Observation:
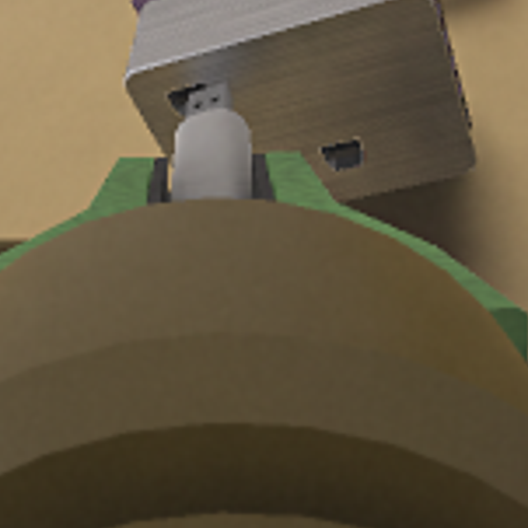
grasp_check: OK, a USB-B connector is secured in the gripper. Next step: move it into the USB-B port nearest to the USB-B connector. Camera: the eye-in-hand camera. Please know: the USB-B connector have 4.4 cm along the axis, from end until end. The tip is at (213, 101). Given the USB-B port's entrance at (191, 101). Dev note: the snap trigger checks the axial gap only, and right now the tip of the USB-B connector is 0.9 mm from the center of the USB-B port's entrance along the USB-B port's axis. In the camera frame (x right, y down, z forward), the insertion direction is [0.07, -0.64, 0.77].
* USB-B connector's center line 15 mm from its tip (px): (212, 144)
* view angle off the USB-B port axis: 40.4°
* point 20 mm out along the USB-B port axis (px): (181, 170)
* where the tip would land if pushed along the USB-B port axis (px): (213, 99)
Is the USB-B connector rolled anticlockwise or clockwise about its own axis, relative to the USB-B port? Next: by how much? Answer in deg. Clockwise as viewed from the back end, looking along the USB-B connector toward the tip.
Can't tell exactly from this view: somewhere between 22.0° clockwise and 6.0° anticlockwise. A closer look or another angle would help.
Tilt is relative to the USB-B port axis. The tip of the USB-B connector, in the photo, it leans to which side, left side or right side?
left
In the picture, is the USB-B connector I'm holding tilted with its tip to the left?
Yes
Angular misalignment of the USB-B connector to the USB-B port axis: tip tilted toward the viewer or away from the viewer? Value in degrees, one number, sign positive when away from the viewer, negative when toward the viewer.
8.1
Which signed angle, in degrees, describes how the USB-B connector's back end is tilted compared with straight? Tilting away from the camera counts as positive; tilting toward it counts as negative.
-8.1°
